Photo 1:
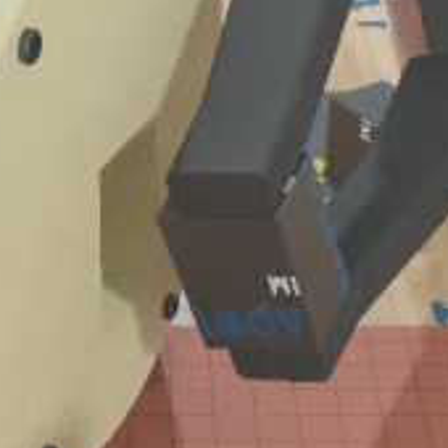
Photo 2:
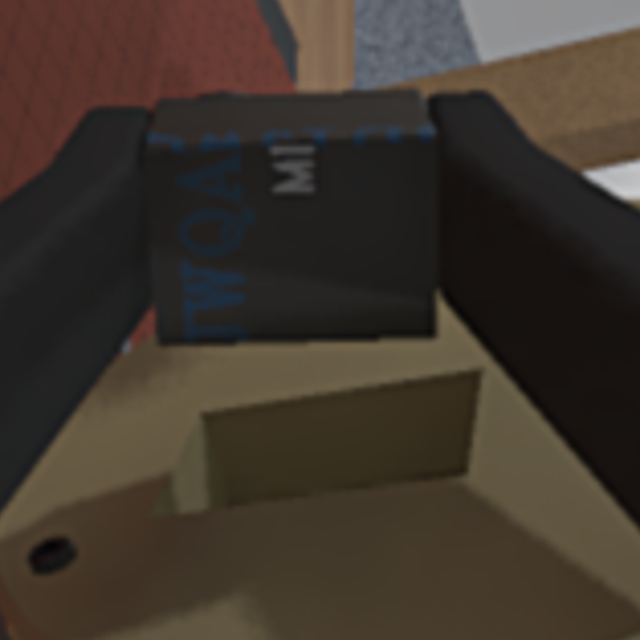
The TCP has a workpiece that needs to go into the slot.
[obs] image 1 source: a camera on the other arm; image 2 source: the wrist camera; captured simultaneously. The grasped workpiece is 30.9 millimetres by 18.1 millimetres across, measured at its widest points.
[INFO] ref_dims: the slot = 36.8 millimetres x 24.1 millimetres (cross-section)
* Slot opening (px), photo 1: (128, 229)
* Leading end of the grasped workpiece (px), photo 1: (197, 252)
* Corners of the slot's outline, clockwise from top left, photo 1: (155, 111), (154, 280), (102, 343), (99, 170)
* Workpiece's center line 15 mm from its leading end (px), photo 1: (271, 253)
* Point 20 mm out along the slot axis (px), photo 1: (227, 253)
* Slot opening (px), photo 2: (320, 440)
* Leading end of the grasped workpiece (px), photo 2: (295, 310)
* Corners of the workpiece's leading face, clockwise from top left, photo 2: (172, 284), (417, 276), (432, 339), (162, 347)
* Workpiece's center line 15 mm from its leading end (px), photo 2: (290, 189)
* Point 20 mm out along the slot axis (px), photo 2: (271, 288)
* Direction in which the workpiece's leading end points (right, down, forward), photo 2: [0.07, 0.94, 0.35]
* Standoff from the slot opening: 0.0154 m
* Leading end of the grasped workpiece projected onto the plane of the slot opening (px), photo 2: (331, 425)
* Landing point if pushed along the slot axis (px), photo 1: (120, 233)

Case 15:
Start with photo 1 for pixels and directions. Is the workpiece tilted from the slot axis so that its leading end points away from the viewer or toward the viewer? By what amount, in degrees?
9 degrees away

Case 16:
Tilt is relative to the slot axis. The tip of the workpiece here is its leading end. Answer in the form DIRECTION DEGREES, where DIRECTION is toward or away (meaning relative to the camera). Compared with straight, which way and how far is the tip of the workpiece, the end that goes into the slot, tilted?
away 9

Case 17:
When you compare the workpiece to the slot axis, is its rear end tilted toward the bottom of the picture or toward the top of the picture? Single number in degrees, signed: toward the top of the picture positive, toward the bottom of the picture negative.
12

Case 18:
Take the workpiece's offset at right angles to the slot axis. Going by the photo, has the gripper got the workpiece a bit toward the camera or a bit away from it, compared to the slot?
A bit toward the camera, 3.2 mm.

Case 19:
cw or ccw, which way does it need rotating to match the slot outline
cw

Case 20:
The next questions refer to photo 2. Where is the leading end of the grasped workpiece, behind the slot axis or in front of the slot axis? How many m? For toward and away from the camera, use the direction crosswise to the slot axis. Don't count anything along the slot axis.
0.0029 m behind

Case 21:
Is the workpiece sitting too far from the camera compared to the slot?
Yes
